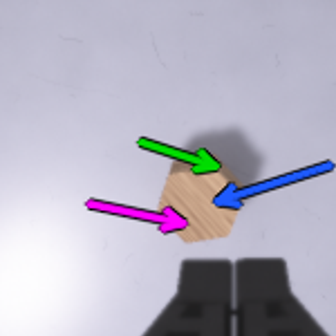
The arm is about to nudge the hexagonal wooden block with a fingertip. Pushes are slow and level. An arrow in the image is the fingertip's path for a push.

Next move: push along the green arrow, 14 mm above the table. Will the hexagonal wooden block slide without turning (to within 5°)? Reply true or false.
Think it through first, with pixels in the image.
The push goes from (141, 142) to (215, 166).
In the image, it goes mostly right.
The center of mass is at (200, 198). Projected to the push's height, it's at (199, 202).
The push's line passes above the center of mass.
Pushing right, above the center of mass, turns it clockwise.
Answer: false
